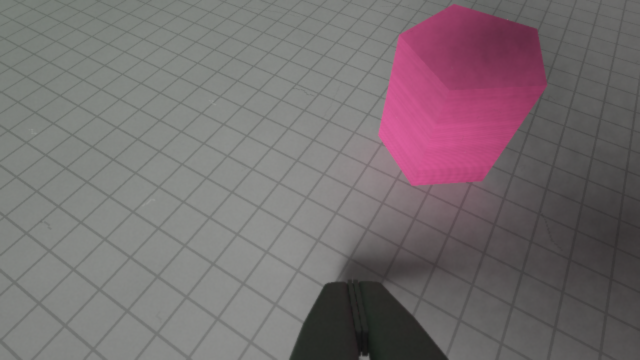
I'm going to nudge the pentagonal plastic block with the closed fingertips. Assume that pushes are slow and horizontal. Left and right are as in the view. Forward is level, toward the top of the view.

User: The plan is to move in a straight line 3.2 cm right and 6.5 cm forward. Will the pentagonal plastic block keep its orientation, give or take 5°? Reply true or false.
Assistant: false

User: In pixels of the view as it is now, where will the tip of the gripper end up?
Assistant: (427, 123)

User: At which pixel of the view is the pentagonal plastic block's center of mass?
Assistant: (452, 103)

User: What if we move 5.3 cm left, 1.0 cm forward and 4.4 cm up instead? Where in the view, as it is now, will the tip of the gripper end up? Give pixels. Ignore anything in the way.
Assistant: (97, 169)

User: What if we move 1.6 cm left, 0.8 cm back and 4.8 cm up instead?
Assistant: (279, 245)

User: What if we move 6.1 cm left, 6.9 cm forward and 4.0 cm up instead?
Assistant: (148, 20)

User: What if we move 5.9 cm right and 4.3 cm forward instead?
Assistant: (511, 168)

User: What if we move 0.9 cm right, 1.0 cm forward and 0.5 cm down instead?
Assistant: (377, 261)

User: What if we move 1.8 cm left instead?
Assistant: (288, 290)
